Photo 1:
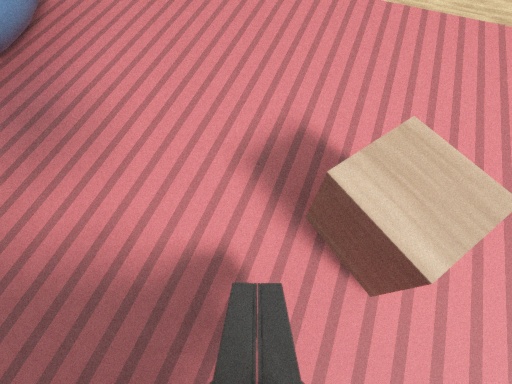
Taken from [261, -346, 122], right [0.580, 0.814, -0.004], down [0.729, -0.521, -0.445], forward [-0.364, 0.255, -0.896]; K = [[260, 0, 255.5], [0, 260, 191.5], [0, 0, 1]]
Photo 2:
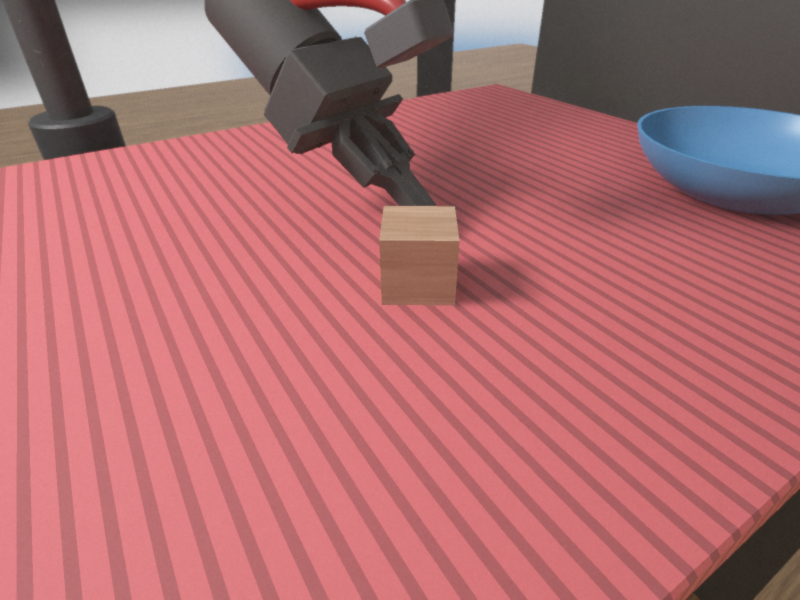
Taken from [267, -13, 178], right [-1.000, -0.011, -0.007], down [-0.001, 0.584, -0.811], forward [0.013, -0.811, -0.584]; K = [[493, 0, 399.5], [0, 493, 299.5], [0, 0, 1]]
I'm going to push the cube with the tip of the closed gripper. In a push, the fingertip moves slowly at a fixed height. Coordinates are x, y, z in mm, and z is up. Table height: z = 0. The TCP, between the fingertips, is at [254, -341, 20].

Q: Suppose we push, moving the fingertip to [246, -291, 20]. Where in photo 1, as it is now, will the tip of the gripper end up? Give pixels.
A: [340, 207]

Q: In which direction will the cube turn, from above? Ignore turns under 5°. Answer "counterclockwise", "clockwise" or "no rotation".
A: clockwise

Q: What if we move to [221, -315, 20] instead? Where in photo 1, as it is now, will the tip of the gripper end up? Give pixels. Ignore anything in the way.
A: [261, 194]

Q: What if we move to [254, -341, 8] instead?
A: [257, 298]

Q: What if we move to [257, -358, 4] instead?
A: [225, 332]

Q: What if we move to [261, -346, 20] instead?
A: [256, 323]
